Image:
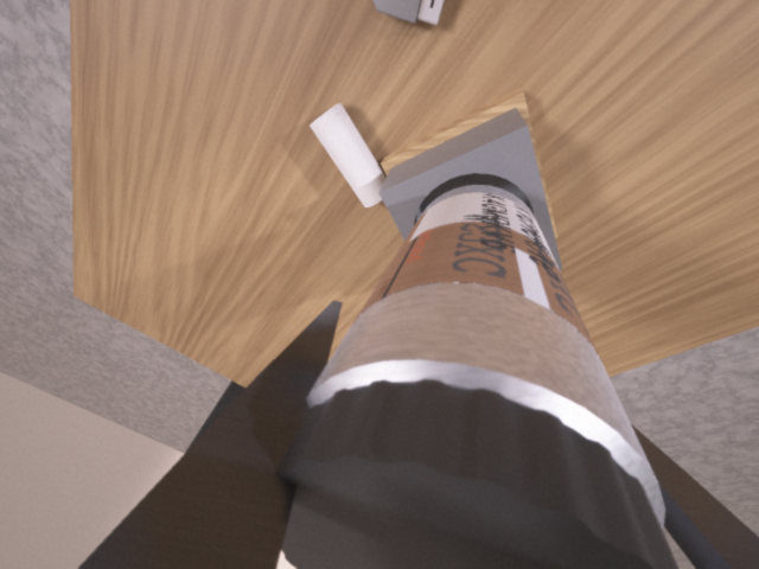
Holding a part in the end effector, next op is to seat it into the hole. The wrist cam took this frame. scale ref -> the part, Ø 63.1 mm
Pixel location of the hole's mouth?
(471, 230)
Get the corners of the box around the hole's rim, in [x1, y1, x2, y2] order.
[413, 173, 534, 276]
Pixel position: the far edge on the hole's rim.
(473, 276)
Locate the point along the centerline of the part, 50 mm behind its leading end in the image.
(467, 292)
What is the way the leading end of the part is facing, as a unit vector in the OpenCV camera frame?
[0.29, -0.47, 0.84]
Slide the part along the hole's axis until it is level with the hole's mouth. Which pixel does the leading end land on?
(471, 229)
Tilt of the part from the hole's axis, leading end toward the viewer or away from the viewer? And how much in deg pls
away, 11.2 deg
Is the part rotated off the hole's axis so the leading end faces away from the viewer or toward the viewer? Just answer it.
away
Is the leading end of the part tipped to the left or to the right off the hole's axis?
right
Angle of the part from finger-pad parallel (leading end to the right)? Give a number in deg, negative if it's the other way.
+14.2
